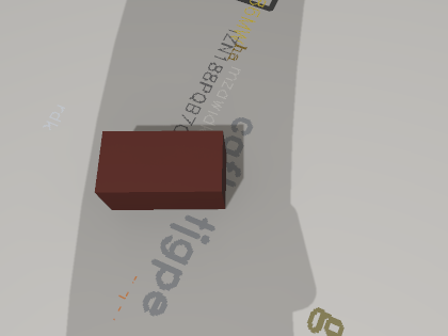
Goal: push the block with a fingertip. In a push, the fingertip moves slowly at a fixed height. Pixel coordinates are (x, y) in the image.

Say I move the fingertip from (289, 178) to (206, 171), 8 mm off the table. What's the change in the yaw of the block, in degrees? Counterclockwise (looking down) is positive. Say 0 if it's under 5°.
0
